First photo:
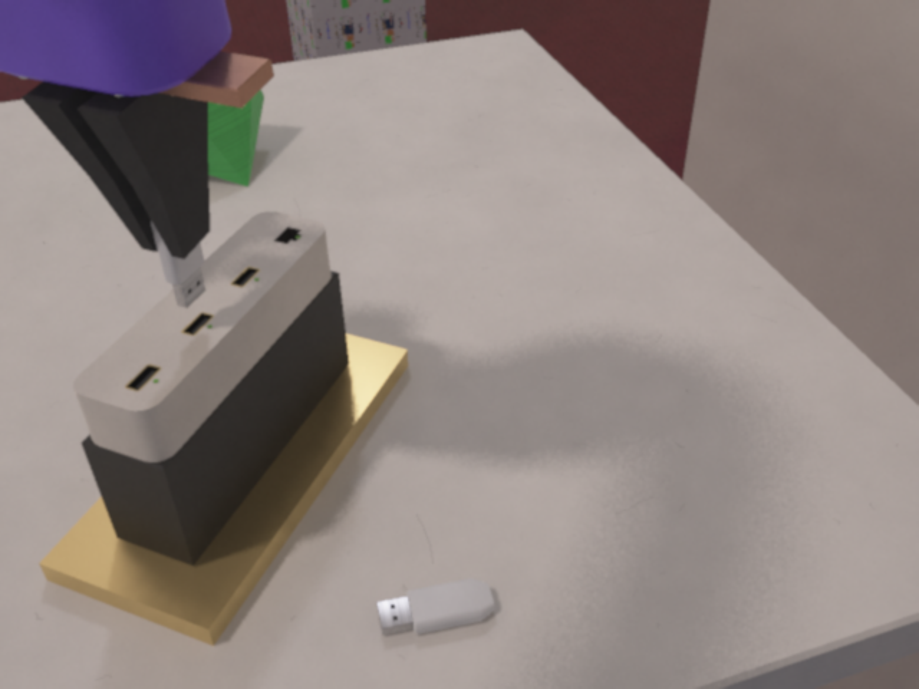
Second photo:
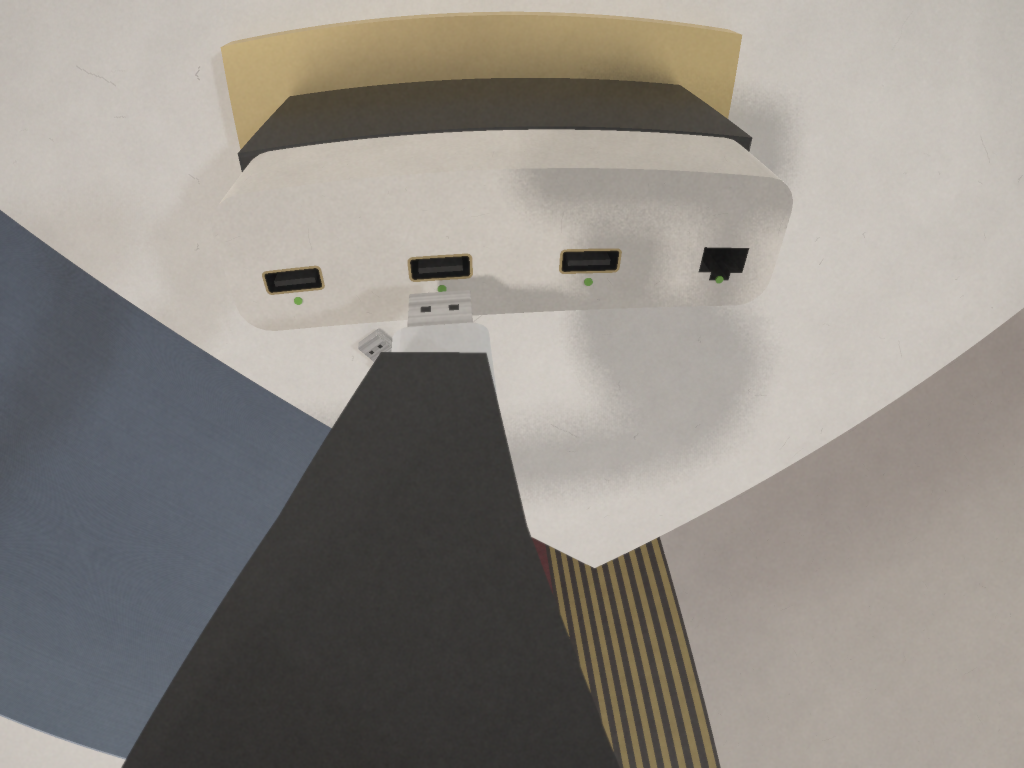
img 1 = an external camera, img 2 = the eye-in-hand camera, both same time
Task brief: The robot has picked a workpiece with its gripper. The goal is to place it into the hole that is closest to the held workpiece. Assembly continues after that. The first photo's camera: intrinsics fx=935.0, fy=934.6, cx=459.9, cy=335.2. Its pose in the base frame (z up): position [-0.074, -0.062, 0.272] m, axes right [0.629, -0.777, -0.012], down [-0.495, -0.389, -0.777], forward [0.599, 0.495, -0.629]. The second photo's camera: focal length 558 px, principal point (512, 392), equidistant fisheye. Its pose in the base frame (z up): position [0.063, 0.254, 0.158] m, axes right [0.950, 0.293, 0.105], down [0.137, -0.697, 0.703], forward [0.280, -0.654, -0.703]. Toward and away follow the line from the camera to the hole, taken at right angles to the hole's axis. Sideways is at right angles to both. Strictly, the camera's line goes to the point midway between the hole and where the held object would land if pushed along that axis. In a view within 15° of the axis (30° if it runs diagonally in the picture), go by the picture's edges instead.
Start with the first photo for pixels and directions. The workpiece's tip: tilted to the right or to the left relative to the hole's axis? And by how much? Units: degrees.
left, 0.2°
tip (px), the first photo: (191, 298)
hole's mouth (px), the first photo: (197, 323)
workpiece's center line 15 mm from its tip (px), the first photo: (183, 264)
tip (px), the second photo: (440, 300)
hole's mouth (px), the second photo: (440, 267)
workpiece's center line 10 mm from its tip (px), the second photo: (440, 331)
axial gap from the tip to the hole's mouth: 12.1 mm
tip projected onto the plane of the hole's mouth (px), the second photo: (440, 268)
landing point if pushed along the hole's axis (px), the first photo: (198, 324)
